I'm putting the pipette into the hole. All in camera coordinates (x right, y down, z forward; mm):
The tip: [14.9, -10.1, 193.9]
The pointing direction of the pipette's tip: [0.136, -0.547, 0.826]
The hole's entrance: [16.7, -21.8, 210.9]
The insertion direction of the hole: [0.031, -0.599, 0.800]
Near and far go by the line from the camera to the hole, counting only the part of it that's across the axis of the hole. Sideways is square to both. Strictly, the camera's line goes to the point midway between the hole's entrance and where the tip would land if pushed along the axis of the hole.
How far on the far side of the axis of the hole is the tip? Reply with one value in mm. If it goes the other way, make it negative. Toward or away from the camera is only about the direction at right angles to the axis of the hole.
-1

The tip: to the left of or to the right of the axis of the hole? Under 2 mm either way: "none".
none

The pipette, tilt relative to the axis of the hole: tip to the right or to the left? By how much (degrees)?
right, 6 deg

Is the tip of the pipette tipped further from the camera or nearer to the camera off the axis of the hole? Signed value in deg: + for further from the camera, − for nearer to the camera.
4
